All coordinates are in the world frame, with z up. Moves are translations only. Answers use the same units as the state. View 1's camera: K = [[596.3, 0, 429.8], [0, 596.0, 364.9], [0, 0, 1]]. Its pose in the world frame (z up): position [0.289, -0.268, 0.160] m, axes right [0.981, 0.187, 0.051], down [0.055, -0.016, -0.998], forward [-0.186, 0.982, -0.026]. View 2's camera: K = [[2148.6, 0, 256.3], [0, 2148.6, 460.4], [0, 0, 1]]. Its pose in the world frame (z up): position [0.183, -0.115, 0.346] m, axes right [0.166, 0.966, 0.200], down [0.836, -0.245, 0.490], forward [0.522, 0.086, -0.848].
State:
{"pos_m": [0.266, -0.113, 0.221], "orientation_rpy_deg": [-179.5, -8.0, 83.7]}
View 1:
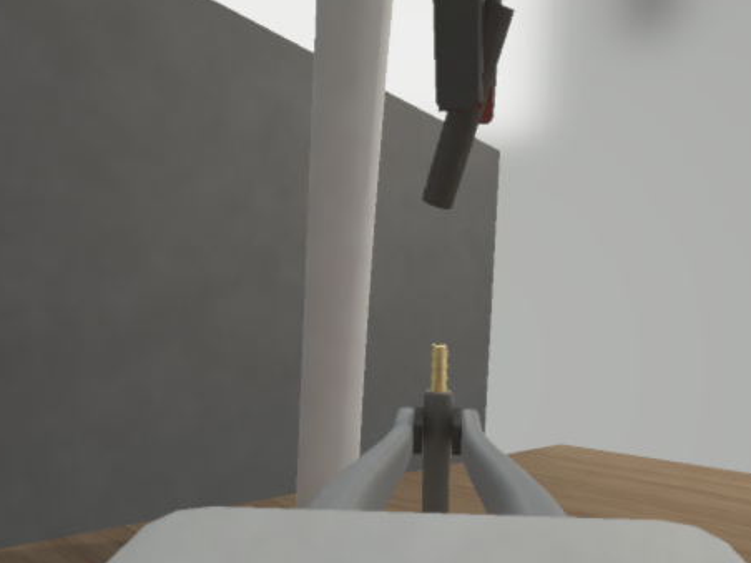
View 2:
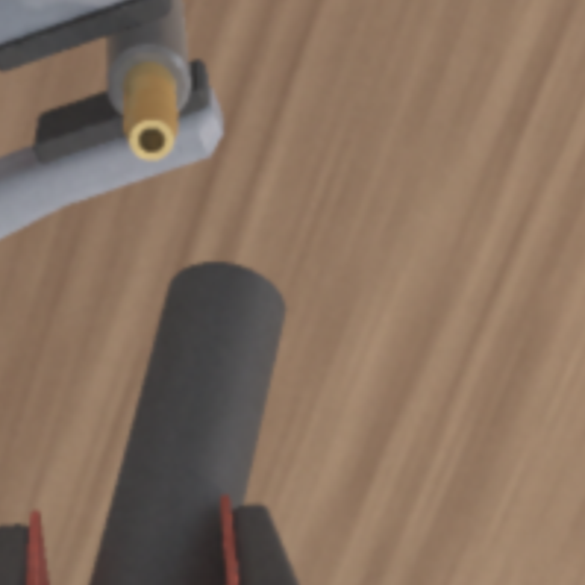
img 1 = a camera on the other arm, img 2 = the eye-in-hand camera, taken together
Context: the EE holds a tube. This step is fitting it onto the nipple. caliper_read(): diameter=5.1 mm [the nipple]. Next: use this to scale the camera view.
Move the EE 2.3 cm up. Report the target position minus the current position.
[0.000, 0.000, 0.023]

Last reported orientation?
[-179.5, -8.0, 83.7]
